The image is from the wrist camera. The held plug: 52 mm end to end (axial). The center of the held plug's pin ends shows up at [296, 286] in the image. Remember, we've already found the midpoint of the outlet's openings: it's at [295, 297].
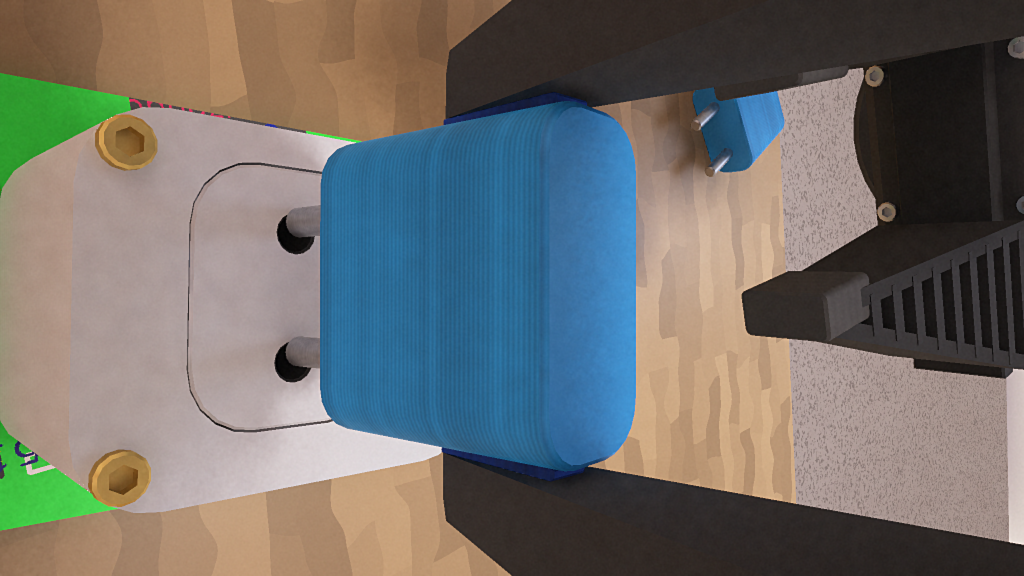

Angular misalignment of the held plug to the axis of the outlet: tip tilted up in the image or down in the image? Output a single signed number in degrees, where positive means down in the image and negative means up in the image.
0.6

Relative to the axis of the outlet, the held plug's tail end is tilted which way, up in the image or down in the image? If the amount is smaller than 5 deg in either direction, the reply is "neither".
neither

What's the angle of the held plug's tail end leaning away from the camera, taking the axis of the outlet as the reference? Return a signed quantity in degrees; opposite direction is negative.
5.8

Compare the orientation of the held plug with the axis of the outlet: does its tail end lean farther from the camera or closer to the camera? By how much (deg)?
5.8 deg farther

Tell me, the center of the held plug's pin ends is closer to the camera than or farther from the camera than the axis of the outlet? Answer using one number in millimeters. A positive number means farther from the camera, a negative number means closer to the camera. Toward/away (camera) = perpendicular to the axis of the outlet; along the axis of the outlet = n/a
0
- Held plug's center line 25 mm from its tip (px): [413, 286]
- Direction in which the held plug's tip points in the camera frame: [-0.78, 0.00, 0.63]
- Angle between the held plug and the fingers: 6.4 deg
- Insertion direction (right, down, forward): [-0.71, -0.01, 0.71]
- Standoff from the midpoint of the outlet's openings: 0 mm
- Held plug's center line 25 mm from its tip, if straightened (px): [397, 288]
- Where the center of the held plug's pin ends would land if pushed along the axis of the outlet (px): [295, 286]
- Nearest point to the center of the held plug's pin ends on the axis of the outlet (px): [296, 297]
